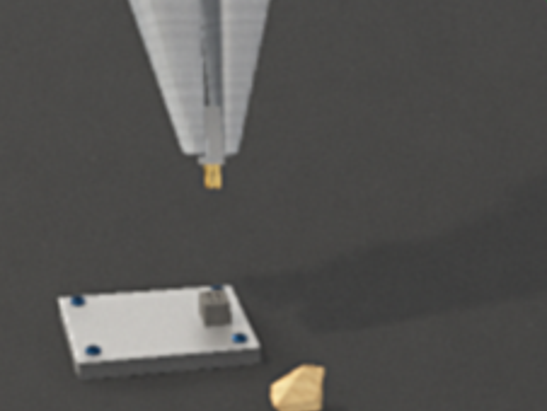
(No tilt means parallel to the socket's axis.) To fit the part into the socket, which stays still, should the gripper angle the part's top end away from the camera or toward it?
Angle the top end 19 degrees toward the camera.
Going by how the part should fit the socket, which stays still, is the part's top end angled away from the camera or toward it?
The top end is angled 19 degrees away from the camera.
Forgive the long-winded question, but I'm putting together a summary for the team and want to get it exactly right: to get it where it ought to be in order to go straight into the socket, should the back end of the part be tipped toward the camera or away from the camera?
Toward
